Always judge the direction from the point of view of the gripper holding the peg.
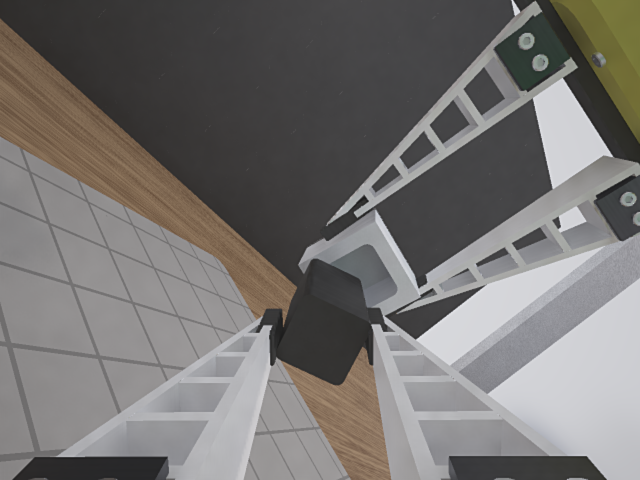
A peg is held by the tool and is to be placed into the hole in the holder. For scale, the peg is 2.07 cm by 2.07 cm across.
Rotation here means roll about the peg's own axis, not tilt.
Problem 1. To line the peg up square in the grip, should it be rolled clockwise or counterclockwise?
Counterclockwise
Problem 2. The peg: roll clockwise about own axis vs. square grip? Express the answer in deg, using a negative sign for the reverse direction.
26.8
